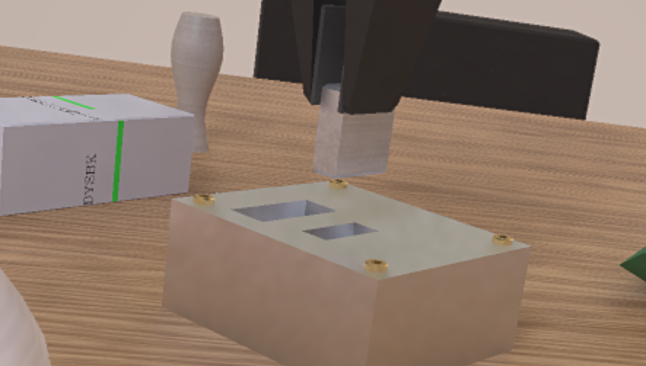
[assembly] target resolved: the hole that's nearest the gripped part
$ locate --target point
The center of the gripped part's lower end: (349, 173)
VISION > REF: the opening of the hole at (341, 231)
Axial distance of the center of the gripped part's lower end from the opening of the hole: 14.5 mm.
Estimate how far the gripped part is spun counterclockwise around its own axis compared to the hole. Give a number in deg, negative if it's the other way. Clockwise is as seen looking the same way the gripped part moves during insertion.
0
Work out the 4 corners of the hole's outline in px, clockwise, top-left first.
(301, 230), (354, 222), (379, 231), (326, 240)
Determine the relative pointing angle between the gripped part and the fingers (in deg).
0
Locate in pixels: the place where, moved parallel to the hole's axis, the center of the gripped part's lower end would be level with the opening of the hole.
(341, 230)
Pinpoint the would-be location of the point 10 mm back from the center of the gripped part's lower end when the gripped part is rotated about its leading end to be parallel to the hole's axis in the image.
(355, 132)
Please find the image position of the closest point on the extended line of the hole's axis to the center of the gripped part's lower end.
(348, 173)
